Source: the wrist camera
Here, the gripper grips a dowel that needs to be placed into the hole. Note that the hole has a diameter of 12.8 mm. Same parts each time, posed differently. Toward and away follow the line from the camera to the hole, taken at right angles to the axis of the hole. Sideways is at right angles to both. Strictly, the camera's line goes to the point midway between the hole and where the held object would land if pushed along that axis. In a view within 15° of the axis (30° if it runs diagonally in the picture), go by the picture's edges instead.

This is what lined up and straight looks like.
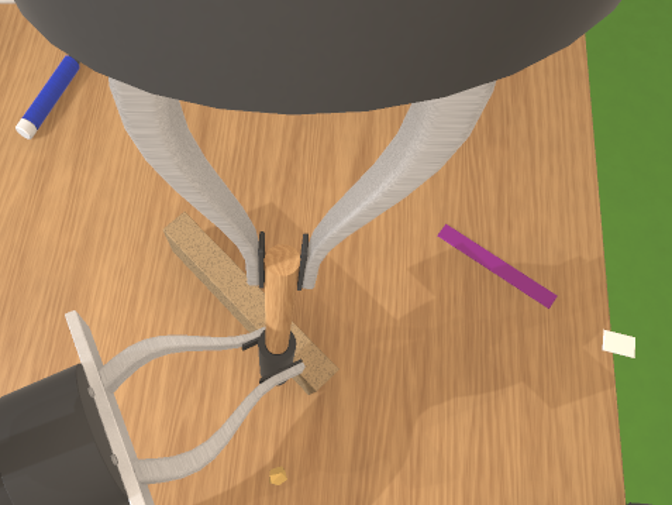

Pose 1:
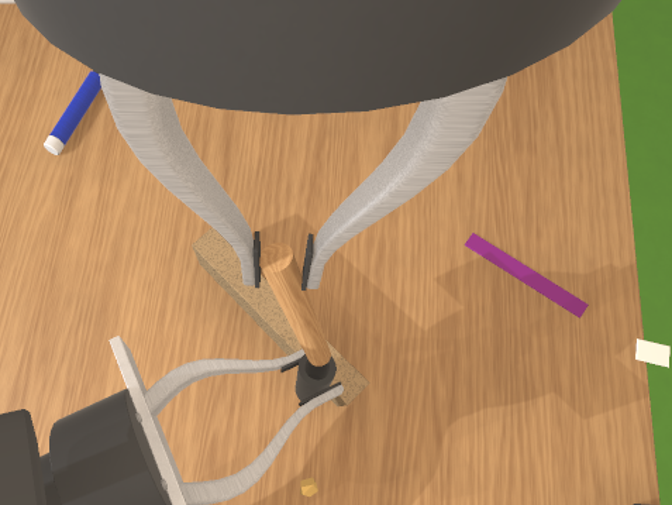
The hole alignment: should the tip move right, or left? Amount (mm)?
1.0 mm right
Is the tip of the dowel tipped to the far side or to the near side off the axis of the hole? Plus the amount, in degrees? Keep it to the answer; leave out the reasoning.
2° to the near side
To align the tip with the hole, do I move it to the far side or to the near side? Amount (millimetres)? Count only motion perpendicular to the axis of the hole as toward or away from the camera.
2.7 mm to the near side
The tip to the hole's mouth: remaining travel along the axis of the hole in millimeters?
Can't tell exactly from this far: roughly 5 to 28 mm. A closer look would settle it.

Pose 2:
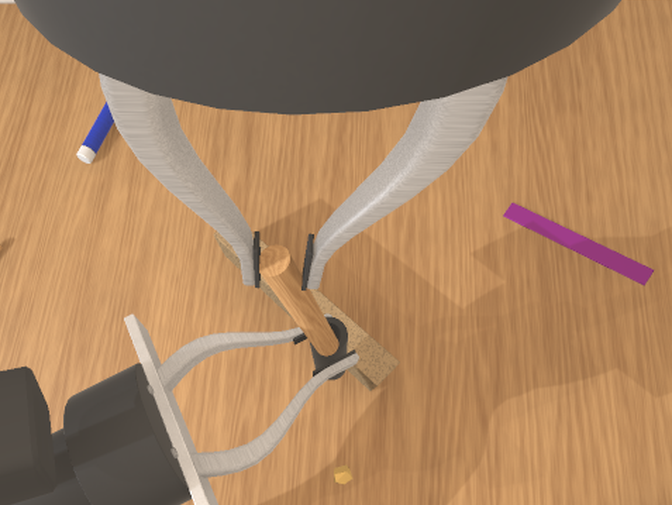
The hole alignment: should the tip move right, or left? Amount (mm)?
1.0 mm right
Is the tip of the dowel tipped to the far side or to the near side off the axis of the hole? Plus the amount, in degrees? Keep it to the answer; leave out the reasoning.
1° to the near side
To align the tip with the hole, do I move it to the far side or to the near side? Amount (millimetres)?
6.0 mm to the far side
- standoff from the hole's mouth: 1.9 mm

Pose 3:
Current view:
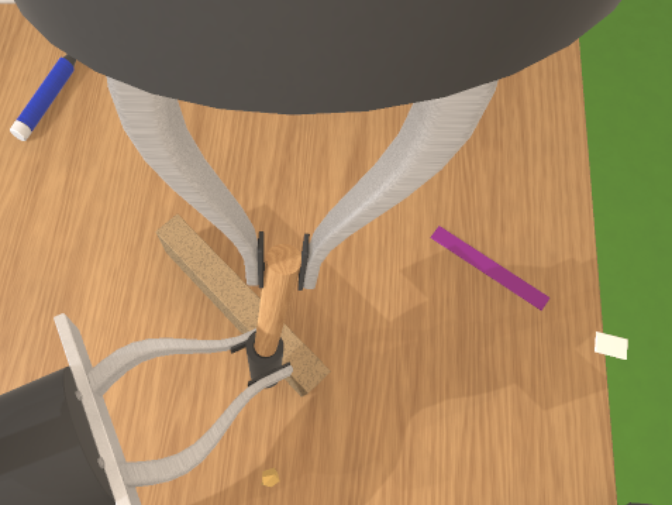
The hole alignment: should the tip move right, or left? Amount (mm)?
0.5 mm left
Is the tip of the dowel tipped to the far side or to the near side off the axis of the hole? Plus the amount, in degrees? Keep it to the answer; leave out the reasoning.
1° to the near side
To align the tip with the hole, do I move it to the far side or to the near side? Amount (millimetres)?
0.1 mm to the far side
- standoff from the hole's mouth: 1.3 mm
